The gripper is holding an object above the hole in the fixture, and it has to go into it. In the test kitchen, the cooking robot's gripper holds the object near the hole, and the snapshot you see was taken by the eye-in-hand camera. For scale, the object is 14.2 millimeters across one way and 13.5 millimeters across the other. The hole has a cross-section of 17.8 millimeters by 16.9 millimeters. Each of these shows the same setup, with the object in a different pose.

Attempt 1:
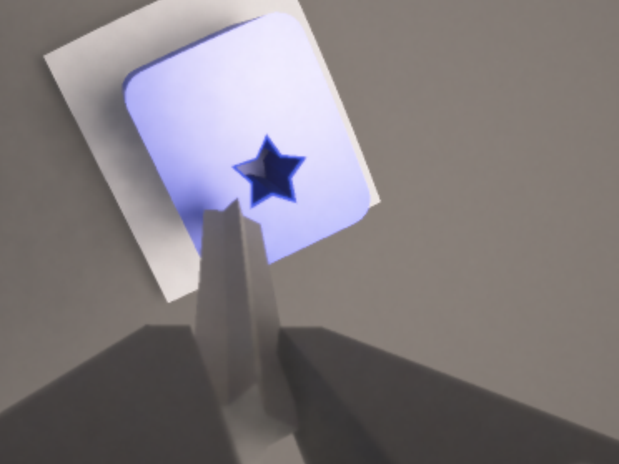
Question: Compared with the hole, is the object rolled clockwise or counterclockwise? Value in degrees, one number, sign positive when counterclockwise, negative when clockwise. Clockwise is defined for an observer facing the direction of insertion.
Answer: -20

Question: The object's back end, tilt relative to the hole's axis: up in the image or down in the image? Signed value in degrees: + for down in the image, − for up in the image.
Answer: +3

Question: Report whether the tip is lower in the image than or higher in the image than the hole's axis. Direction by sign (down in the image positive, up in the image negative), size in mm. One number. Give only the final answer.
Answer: +10.1
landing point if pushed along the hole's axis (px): (220, 212)

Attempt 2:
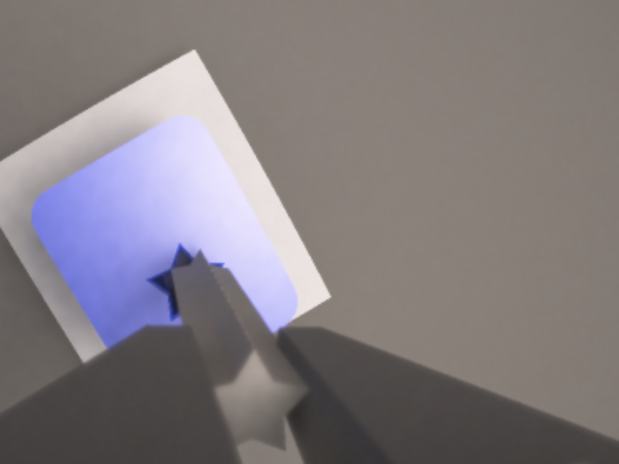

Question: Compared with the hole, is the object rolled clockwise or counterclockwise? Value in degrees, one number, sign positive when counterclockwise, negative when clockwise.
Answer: -11

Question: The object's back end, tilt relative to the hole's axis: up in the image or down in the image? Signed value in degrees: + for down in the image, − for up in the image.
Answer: +1

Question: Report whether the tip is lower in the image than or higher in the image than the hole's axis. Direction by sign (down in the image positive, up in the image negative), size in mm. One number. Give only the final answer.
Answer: -2.3
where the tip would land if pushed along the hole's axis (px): (197, 274)
